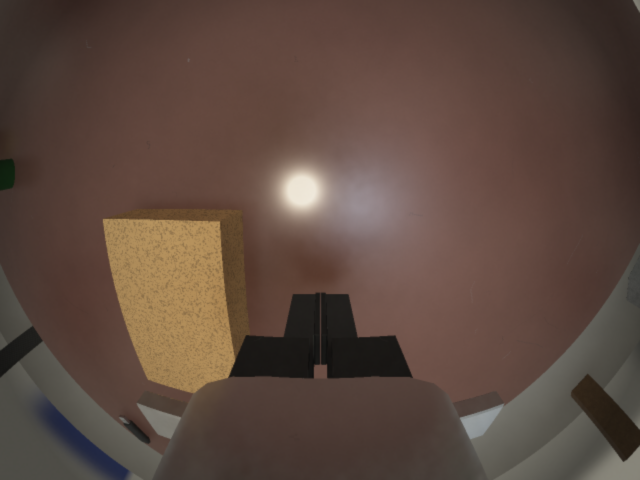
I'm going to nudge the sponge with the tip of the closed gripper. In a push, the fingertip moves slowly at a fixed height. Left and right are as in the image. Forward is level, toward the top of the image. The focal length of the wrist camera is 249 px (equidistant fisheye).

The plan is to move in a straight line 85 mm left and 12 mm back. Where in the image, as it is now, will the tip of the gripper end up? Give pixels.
(167, 316)

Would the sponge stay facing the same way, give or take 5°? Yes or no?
Yes
